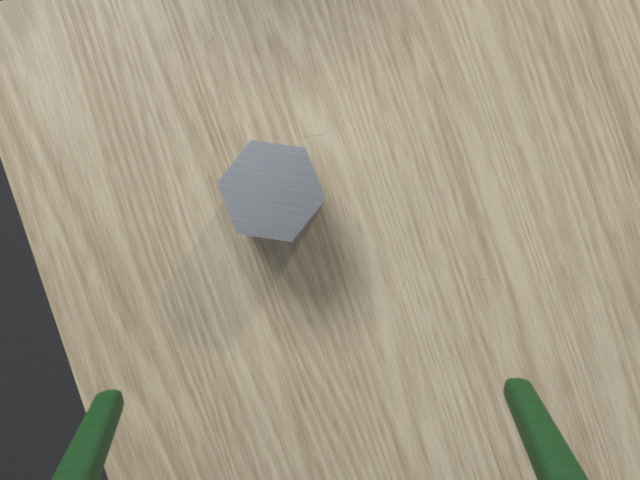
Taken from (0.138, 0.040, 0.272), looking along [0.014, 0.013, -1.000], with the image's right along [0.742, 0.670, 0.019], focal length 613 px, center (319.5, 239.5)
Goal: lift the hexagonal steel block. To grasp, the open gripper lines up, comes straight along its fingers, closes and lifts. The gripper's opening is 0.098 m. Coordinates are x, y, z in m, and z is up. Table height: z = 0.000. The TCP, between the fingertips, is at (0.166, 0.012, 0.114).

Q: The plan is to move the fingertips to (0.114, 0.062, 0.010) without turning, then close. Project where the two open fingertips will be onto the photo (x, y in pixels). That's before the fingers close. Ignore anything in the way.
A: (185, 165) and (415, 160)

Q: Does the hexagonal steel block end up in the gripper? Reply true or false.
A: true

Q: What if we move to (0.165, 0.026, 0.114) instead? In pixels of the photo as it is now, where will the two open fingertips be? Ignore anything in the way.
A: (159, 353) and (539, 342)

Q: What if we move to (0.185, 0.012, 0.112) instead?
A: (179, 444) and (554, 432)
